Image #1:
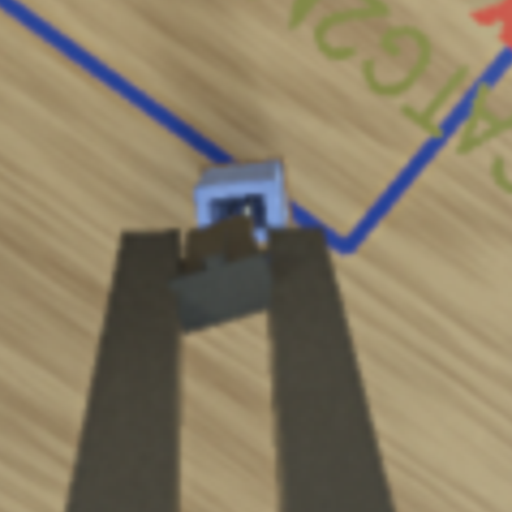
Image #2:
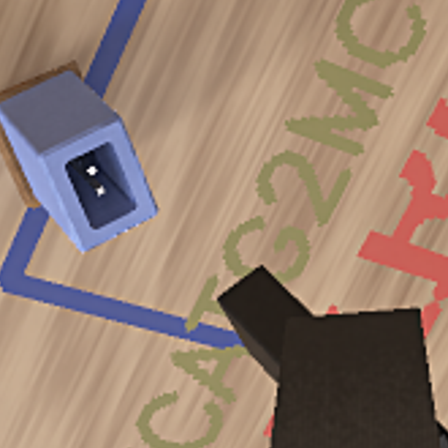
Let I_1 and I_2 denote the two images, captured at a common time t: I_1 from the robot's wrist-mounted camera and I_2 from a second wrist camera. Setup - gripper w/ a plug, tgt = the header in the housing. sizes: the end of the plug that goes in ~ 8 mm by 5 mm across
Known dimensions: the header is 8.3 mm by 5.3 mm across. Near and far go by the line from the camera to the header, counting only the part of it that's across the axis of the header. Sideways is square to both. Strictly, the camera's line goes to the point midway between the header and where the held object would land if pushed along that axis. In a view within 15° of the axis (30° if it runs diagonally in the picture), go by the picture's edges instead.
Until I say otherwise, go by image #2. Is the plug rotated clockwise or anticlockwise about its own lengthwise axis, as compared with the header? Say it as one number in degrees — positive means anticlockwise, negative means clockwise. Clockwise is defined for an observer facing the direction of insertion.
9
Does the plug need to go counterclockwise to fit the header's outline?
No
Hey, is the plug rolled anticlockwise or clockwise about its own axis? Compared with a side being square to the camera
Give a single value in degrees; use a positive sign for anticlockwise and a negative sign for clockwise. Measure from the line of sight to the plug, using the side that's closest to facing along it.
-10
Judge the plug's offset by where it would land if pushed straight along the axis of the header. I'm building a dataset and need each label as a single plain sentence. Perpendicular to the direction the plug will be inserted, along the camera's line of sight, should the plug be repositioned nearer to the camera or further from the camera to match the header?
It should be repositioned nearer to the camera.
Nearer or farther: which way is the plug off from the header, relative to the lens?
Farther
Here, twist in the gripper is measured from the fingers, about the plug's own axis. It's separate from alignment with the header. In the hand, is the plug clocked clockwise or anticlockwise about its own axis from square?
anticlockwise
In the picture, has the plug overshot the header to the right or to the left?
It has overshot to the right.
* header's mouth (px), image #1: [237, 213]
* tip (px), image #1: [223, 240]
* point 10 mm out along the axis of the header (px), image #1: [231, 229]
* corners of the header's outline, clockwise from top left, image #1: [206, 199], [264, 192], [268, 228], [212, 234]
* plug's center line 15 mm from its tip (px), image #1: [223, 267]
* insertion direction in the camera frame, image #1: [0.08, -0.21, 0.97]
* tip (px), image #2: [254, 308]
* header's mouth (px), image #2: [101, 186]
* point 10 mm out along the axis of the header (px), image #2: [138, 226]
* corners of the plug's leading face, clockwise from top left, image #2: [213, 296], [260, 261], [293, 320], [248, 353]
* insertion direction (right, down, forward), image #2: [-0.50, -0.46, 0.74]
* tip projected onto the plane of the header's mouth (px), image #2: [132, 183]
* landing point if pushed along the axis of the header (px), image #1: [243, 192]
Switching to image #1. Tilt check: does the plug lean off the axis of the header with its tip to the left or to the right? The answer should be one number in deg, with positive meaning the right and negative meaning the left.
-6
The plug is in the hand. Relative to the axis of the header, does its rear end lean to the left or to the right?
right
